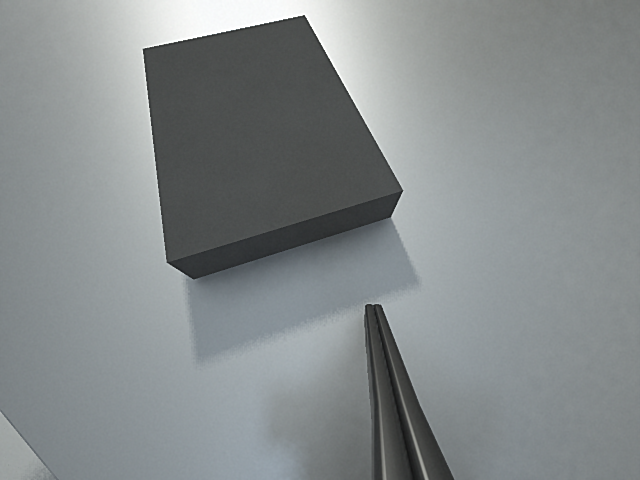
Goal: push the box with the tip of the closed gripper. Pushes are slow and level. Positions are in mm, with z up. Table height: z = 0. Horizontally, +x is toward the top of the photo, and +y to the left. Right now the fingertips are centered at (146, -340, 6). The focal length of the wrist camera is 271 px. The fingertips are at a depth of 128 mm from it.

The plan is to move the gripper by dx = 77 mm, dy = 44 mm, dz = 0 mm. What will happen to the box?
It slides along with almost no turn.

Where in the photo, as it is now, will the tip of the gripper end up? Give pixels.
(287, 178)

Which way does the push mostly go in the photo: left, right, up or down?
up
